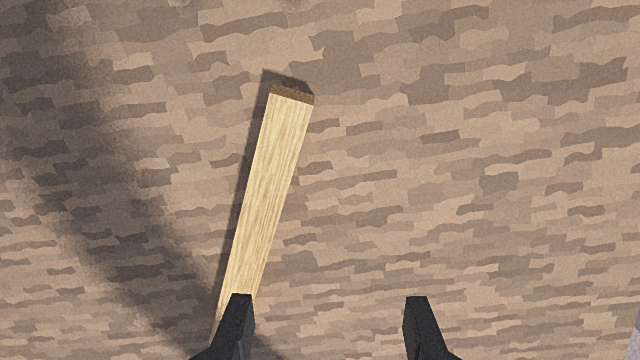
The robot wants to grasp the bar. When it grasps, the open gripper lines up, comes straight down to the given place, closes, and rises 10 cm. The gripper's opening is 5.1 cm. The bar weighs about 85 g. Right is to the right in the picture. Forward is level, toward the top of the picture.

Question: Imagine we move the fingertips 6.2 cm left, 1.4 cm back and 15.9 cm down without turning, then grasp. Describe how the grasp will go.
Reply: A finger hits the bar on the way in.

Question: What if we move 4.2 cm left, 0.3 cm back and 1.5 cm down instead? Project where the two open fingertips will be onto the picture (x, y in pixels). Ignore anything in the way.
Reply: (149, 282) and (283, 284)

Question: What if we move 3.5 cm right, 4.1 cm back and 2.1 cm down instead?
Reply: (349, 338) and (467, 340)

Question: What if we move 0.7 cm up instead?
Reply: (250, 325) and (407, 328)

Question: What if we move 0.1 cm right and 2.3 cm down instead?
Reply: (265, 263) and (396, 265)

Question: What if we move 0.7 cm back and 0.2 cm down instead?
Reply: (256, 319) and (400, 321)

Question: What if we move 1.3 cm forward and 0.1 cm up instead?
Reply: (250, 284) and (408, 286)

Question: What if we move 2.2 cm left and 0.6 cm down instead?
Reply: (195, 295) and (339, 298)

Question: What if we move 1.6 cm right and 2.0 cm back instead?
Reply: (303, 348) and (443, 351)
